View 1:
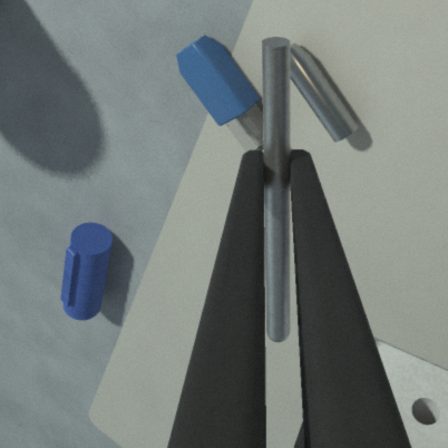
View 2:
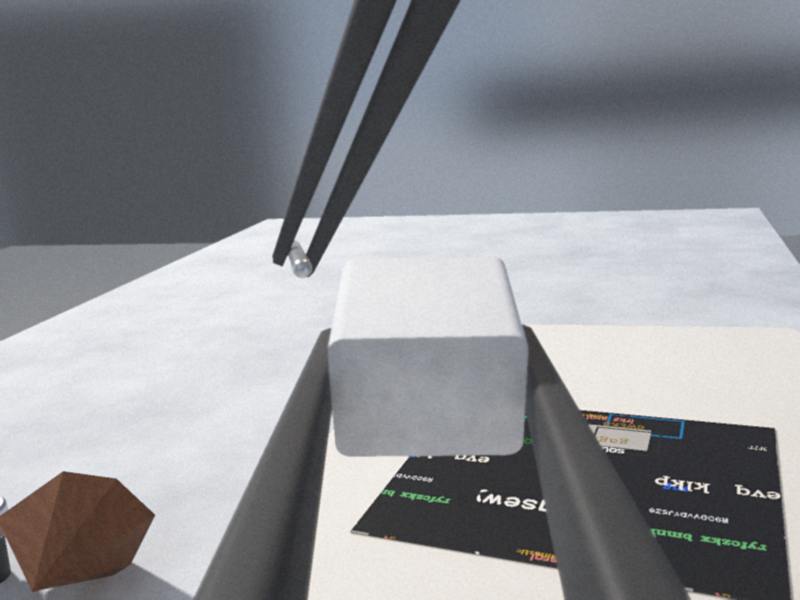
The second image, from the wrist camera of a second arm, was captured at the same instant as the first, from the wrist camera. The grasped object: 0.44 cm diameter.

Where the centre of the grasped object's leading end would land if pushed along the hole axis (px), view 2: [295, 293]

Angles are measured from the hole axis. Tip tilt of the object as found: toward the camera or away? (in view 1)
As found, the tip is tilted 19° toward the camera.

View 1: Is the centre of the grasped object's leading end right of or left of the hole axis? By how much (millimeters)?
Left, 29.3 mm

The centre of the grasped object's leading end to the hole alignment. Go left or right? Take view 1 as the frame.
Right
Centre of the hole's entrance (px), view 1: [425, 411]
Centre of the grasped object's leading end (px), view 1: [278, 339]
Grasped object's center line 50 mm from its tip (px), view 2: [294, 250]
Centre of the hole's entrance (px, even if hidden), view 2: [435, 314]
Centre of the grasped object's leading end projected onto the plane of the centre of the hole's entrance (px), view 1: [276, 370]
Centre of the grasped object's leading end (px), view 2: [302, 269]
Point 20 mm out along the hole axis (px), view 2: [432, 274]
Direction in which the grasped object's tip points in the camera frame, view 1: [0.01, 0.90, 0.44]
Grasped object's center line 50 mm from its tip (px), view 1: [276, 92]
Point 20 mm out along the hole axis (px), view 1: [443, 359]

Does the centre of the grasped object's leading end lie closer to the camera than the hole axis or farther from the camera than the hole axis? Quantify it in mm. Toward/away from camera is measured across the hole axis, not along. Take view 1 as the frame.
Farther, 0.9 mm

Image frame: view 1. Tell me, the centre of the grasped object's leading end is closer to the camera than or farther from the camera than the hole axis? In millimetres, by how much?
Farther, 0.9 mm
